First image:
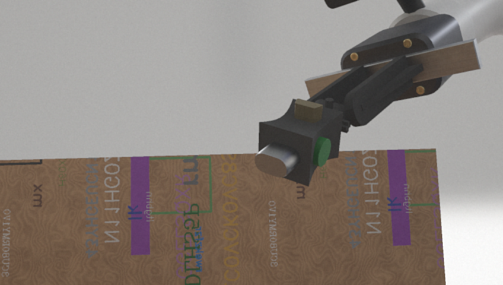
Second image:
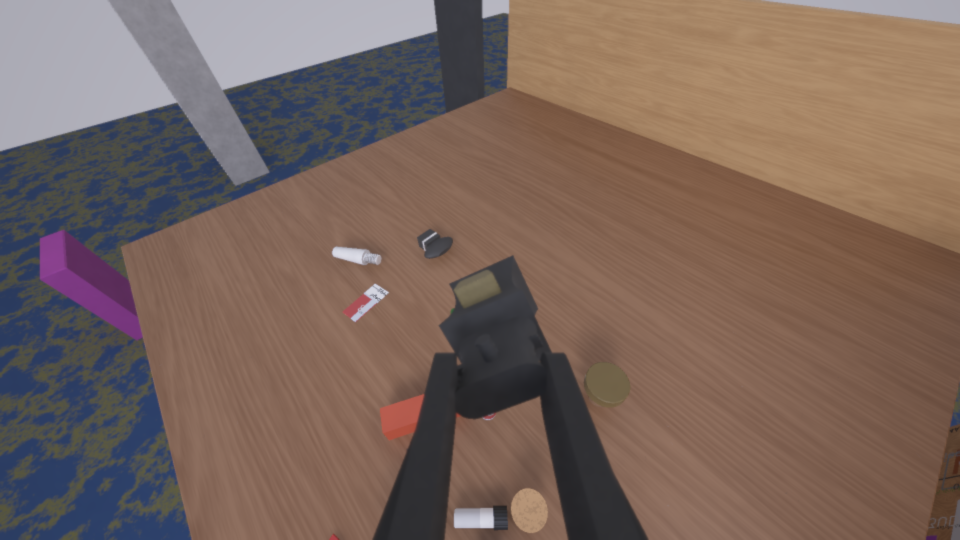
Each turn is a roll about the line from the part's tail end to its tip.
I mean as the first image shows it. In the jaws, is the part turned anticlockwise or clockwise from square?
Clockwise
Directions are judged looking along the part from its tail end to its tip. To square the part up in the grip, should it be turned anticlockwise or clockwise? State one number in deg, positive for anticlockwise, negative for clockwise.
-25
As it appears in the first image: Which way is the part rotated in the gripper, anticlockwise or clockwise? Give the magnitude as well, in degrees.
Clockwise, 25 degrees
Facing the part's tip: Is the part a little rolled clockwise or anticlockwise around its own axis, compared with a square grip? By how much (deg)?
Clockwise, 25 degrees
